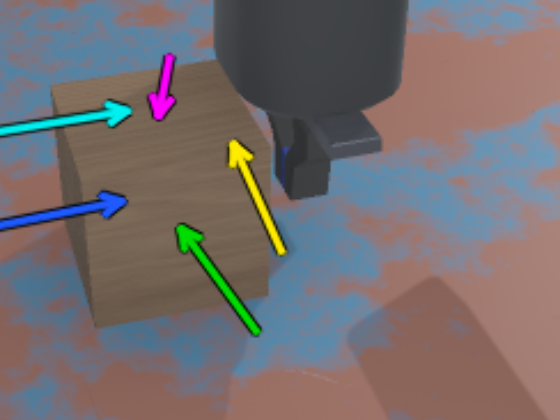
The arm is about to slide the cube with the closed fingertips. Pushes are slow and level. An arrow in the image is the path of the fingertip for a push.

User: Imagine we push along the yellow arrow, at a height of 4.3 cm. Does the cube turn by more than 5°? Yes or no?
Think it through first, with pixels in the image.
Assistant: The push goes from (281, 251) to (233, 144).
In the image, it goes mostly up.
The center of mass is at (158, 189). Projected to the push's height, it's at (156, 158).
The push's line passes right of the center of mass.
Pushing up, right of the center of mass, turns it counterclockwise.
Answer: Yes
